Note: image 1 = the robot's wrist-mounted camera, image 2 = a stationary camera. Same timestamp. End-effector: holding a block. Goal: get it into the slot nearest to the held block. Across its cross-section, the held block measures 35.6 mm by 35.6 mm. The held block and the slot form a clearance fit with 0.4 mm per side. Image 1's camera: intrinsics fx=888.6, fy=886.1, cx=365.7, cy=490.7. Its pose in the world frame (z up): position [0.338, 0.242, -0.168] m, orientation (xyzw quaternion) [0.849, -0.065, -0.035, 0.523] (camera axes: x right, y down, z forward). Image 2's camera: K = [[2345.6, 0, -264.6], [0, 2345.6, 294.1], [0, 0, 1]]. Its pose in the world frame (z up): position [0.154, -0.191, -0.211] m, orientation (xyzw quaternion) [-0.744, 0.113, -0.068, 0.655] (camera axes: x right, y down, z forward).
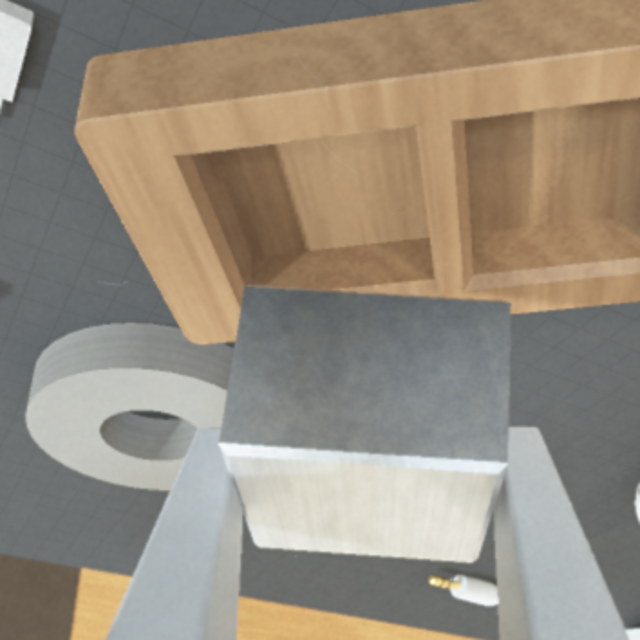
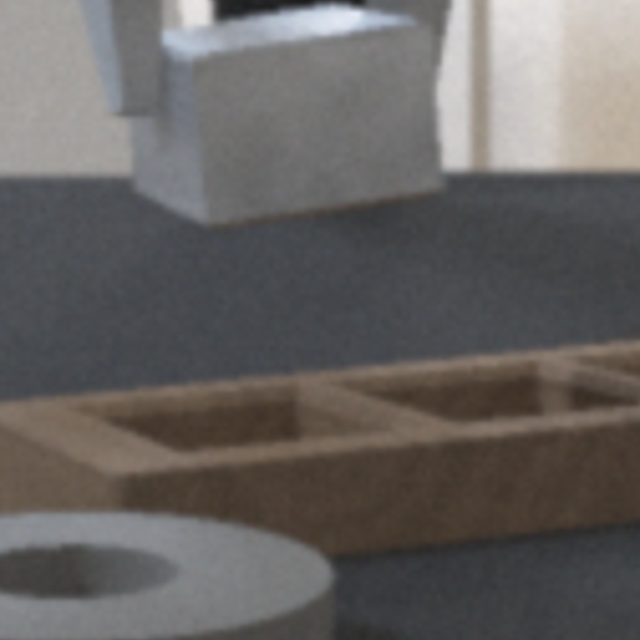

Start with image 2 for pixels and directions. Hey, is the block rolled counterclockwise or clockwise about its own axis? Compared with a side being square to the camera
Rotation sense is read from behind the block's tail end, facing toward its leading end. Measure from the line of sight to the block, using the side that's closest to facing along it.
counterclockwise
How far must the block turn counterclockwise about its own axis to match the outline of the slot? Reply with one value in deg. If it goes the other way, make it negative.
+8
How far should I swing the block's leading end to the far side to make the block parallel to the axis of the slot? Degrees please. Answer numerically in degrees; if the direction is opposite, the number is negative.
-5
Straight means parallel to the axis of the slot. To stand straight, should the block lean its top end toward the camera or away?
away
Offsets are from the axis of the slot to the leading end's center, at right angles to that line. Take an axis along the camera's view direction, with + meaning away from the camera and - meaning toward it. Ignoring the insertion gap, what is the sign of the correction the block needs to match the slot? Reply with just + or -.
-
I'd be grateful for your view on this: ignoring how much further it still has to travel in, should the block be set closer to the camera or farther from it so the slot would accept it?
closer
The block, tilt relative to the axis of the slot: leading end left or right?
right
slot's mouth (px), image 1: (323,230)
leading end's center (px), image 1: (377,359)
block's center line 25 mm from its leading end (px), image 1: (363,510)
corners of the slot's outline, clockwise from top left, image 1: (189,163), (416,135), (435,287), (249,306)
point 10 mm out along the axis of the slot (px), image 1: (322,275)
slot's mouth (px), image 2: (244,415)
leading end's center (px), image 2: (283,196)
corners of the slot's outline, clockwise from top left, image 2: (84,407), (295,386), (417,425), (186,449)
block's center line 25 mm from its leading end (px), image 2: (269,32)
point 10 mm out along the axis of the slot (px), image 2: (243,350)
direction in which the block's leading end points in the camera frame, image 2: [0.13, 0.97, 0.20]
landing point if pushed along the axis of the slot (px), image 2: (286,404)
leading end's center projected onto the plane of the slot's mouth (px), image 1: (374,202)
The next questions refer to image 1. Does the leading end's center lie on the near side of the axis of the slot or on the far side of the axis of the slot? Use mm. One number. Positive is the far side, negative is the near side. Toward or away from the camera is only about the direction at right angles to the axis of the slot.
-7
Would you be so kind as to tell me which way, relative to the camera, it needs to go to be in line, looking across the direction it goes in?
Away from the camera
